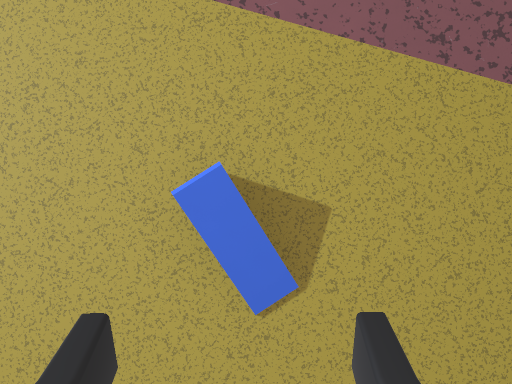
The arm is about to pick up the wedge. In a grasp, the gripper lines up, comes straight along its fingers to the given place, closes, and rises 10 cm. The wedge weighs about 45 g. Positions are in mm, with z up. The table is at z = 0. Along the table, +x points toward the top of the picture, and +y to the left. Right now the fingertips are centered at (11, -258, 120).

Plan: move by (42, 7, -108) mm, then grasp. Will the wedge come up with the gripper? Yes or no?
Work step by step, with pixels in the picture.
Open fingertips: (163, 225) and (301, 224)
Their height above the table: 12 mm
Way in: clear.
The fingers overlap it by 17 mm from their tips.
Width at the pads: 48 mm
Once gripped, the pads press on it head-on.
Weight: about 45 g
Center of mass: (228, 225)
The pads can hold that.
Answer: Yes

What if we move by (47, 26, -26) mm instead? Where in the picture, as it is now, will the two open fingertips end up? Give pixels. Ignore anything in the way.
(74, 205) and (272, 203)

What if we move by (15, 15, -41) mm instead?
(109, 285) and (296, 284)

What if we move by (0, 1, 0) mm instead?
(111, 342) and (351, 341)
